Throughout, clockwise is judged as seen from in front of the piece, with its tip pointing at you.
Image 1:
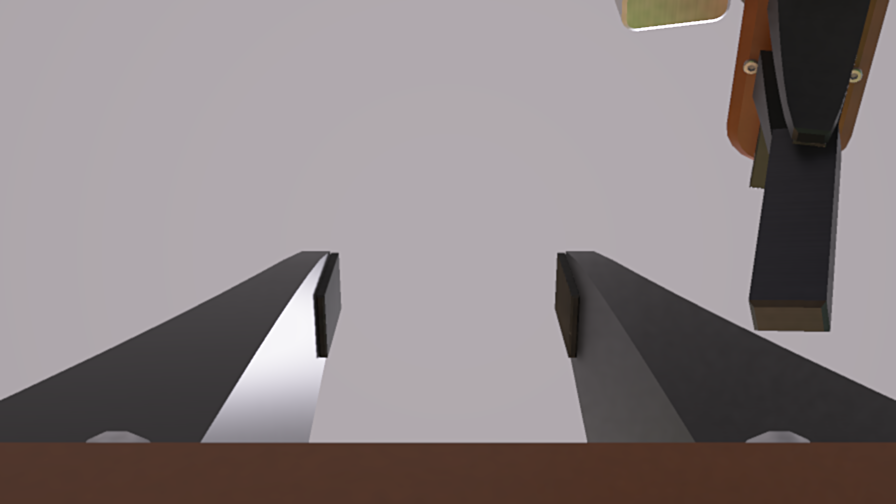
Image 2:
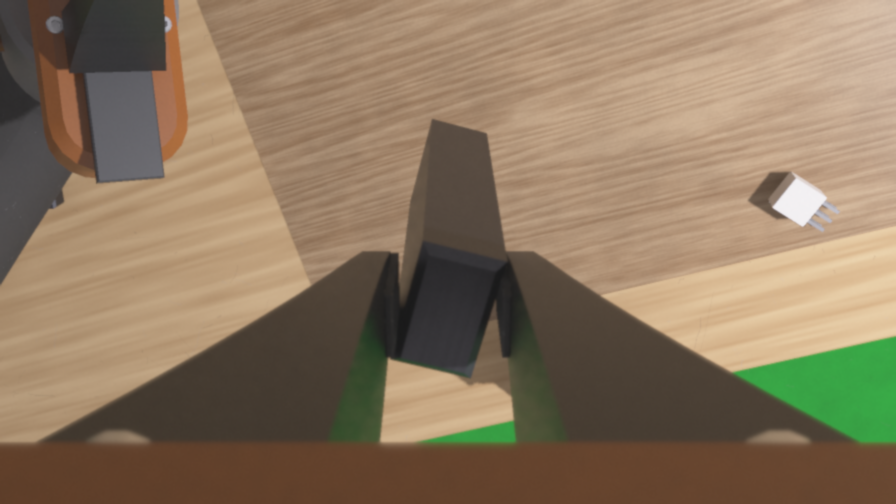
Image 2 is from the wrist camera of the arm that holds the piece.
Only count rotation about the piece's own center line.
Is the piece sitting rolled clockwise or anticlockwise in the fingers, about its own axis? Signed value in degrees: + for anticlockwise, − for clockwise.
15
